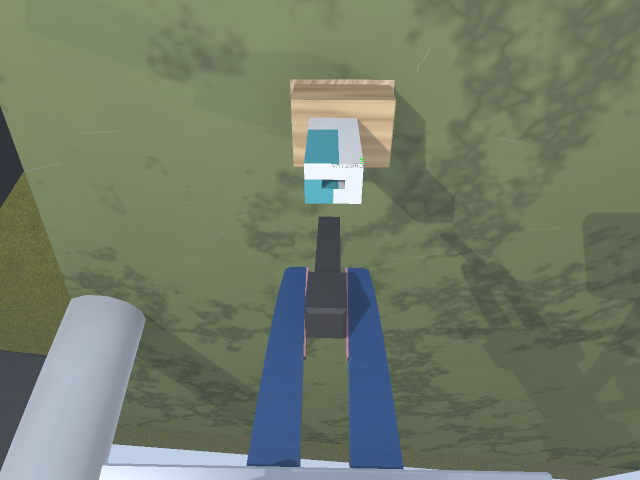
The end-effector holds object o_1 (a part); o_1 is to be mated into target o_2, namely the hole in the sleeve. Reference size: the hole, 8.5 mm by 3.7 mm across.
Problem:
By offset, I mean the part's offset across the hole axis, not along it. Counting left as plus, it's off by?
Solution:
1.5 mm
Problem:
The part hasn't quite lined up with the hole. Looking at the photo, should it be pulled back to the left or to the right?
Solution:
It should be pulled back to the right.
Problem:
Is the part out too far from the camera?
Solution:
Yes
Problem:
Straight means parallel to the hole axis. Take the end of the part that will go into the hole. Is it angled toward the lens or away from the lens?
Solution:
Away from the lens
